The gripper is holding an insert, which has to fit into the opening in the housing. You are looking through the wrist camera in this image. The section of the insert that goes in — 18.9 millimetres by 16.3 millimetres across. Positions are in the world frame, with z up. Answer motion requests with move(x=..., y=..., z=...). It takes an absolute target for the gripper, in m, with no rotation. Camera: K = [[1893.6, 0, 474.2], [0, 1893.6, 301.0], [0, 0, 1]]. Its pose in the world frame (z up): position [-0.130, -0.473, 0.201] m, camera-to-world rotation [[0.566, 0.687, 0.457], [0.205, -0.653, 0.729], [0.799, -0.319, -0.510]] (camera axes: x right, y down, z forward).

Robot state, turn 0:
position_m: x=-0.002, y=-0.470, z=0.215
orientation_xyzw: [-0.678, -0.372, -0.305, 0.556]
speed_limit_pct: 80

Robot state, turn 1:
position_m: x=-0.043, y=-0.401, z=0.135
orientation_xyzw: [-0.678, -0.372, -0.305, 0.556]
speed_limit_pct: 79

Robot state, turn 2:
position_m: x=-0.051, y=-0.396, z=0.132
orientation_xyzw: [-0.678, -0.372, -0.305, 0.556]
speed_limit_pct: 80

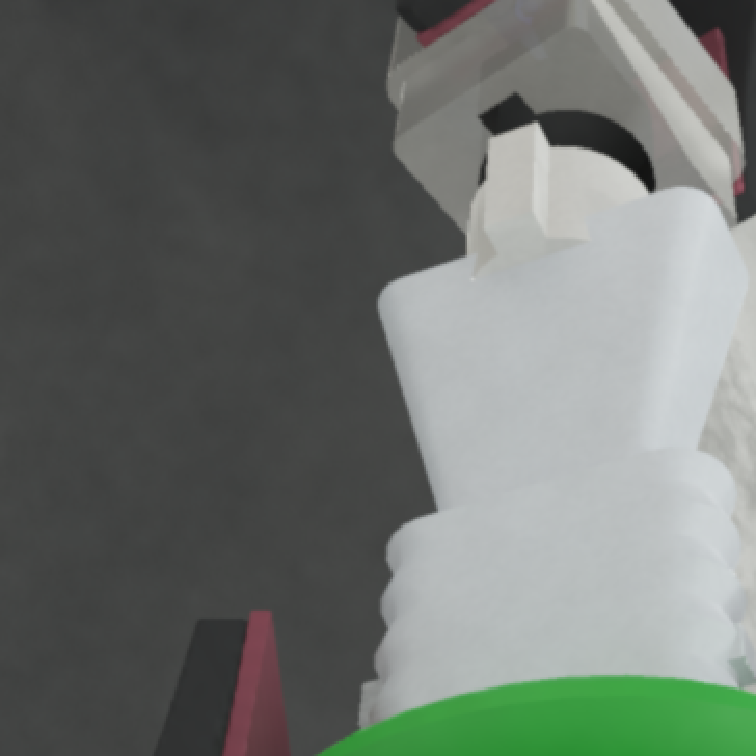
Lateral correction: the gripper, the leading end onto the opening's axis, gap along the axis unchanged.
move(x=-0.048, y=-0.396, z=0.130)
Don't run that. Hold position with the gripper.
move(x=-0.051, y=-0.396, z=0.132)
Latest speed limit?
80%
